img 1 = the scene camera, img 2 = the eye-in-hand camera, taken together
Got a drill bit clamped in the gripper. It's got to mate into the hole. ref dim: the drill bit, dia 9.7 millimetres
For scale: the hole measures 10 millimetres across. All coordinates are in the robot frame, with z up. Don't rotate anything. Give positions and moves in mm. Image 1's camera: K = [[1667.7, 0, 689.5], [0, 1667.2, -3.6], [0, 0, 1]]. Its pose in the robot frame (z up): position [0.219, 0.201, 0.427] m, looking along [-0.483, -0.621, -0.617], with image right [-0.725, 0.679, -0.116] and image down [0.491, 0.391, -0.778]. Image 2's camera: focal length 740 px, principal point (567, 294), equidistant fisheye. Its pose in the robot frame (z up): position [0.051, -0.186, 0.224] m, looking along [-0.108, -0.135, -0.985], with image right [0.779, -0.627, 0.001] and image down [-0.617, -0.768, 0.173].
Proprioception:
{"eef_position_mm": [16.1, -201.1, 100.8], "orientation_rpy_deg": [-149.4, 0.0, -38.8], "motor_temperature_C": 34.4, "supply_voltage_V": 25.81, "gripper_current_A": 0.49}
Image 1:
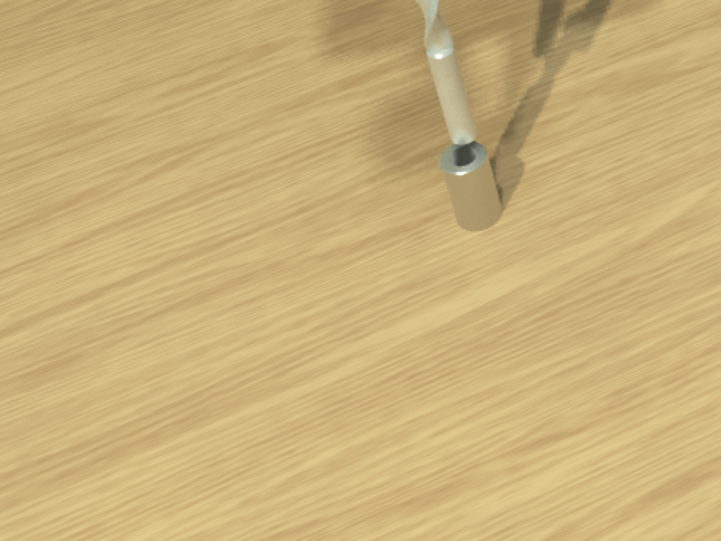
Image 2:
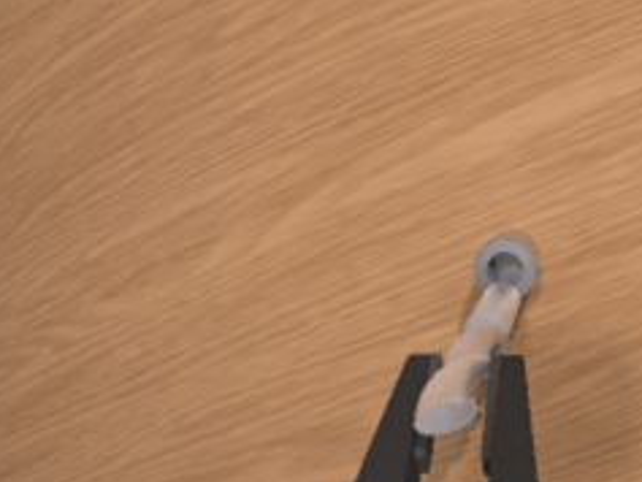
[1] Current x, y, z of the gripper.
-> [16.1, -201.1, 100.8]

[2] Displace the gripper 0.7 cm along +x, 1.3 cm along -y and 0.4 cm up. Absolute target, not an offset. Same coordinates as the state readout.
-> [23.1, -214.1, 104.8]

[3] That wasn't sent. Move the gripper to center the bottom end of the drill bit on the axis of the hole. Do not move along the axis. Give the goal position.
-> [21.4, -195.7, 100.8]

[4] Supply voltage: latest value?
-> 25.81 V
